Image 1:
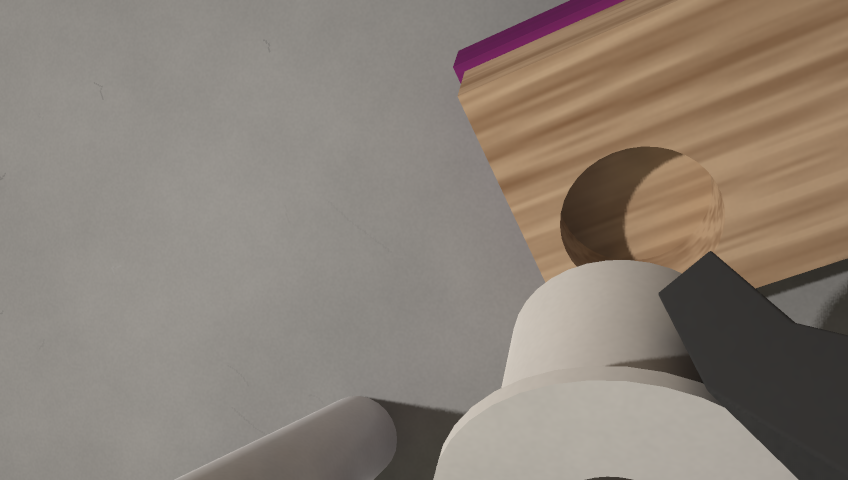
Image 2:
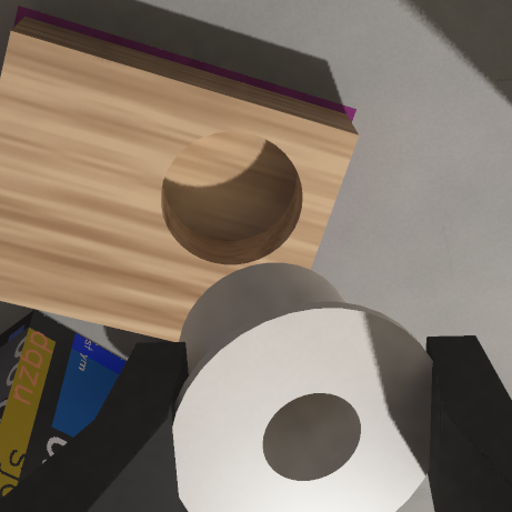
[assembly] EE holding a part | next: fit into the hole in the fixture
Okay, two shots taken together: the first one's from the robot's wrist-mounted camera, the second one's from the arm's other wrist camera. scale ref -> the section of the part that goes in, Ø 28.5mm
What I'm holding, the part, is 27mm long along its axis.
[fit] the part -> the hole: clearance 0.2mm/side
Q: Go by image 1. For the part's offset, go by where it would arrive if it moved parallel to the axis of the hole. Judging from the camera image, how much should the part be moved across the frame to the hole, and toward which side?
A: 6.6 mm toward the right
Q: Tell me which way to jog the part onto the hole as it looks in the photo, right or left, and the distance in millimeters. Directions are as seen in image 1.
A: Right, 6.6 millimeters
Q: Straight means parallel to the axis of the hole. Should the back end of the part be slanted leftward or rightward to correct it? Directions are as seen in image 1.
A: It should be slanted rightward.
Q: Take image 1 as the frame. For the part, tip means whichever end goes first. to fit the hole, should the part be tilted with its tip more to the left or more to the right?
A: left
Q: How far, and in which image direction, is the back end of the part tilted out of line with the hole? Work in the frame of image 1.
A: 7° to the left
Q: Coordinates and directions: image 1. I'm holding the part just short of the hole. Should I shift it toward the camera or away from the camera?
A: I should shift it away from the camera.
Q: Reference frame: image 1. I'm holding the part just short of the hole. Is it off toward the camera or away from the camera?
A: It's off toward the camera.
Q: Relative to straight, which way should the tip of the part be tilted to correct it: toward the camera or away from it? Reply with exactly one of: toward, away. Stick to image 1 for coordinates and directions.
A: away
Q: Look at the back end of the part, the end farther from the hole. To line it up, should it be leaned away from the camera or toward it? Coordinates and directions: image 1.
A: Toward it
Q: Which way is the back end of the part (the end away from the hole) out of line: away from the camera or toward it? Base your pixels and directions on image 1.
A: Away from the camera
